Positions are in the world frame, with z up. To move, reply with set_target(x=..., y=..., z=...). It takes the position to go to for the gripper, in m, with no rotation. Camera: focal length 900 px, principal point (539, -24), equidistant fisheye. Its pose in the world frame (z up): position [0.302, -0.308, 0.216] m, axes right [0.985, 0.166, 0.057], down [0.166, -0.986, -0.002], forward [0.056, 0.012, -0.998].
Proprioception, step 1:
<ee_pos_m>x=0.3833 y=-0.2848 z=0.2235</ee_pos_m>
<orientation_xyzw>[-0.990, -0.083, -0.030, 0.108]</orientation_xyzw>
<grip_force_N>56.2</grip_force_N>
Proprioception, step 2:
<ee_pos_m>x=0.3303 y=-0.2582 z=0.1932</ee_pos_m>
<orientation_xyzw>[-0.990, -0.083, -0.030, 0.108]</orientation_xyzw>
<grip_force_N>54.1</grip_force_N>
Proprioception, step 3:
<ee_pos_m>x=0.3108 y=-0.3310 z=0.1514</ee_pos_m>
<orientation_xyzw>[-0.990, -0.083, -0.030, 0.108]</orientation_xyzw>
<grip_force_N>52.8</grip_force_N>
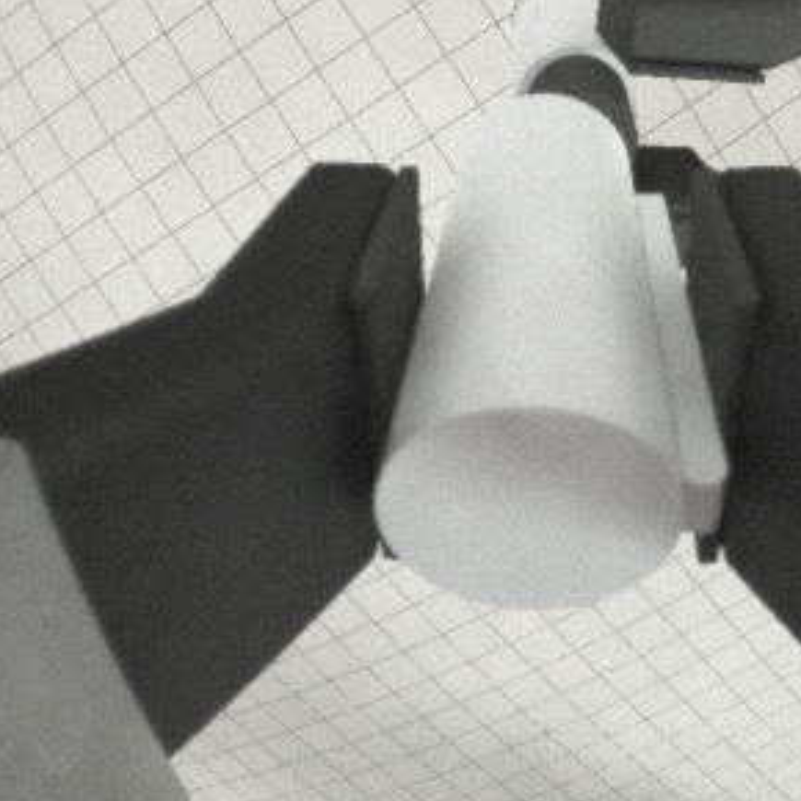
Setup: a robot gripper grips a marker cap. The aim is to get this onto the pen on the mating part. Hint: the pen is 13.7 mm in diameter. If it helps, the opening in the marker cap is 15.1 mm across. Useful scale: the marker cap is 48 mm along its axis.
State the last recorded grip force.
52.8 N

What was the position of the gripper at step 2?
x=0.3303 y=-0.2582 z=0.1932

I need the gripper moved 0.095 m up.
set_target(x=0.3108, y=-0.3310, z=0.2464)
